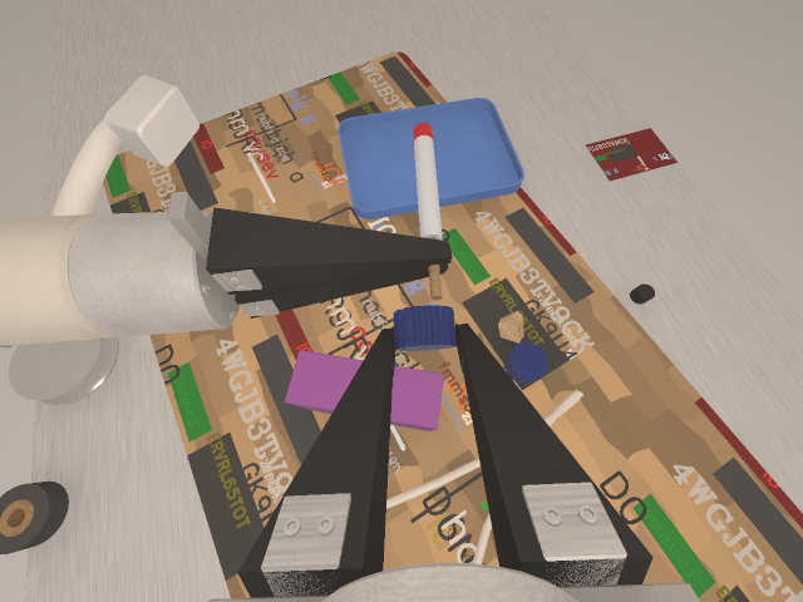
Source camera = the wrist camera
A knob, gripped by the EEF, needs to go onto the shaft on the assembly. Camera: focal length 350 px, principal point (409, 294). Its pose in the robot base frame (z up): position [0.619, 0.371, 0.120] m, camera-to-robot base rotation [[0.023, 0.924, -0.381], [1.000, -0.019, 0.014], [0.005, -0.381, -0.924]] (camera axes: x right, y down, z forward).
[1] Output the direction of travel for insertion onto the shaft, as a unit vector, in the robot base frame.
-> [-1.00, -0.02, -0.01]
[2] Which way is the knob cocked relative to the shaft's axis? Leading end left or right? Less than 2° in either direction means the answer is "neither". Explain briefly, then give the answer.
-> Leading end at (423, 311)
10 mm back along its center line: (424, 330)
If it were straight, that would be at (424, 329)
The difference has a component of 0.0 px left
At about 1.92 px/mm, that's 0.0 / 1.92 = 0.0 mm
Its back end leans asin(0.0 / 10) = 0° that way
=> neither
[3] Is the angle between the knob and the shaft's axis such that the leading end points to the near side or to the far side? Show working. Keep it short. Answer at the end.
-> If it were straight, the knob would be seen about 70° from end-on
It's seen about 79° from end-on
Its back end leans 79 - 70 = 9° to the far side, so its leading end points to the near side
=> near side
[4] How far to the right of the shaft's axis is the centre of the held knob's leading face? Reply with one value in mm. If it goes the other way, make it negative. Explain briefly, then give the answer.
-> Leading end at (423, 311), shaft at (436, 298)
Gap along the axis ≈ 7.5 mm
Pushed straight on, it lands at (422, 298)
Its miss has a component of 14.0 px left
Scale that way ≈ 1.86 px/mm
Offset = 14.0 / 1.86 = 7.5 mm
=> -7.5
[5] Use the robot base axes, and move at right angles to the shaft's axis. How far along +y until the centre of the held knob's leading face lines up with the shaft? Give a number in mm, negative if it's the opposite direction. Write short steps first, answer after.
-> Move right ≈ 7.5 mm, along [-0.03, 1.00, 0.09]
Move to the far side ≈ 0.8 mm, along [0.01, 0.09, -1.00]
y: 7.5 × 1.0 + 0.8 × 0.09 = 7.6 mm
=> 7.6
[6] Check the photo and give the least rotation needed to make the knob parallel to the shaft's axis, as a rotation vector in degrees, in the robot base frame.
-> [0, -9, -1]
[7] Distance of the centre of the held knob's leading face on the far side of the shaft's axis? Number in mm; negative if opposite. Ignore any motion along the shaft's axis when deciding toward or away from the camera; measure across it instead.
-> -0.8
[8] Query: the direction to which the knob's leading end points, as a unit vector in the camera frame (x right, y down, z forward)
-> [-0.06, -0.97, 0.24]
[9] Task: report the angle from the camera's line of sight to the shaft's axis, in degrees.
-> 68
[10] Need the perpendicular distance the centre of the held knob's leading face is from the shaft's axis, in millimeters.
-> 7.6
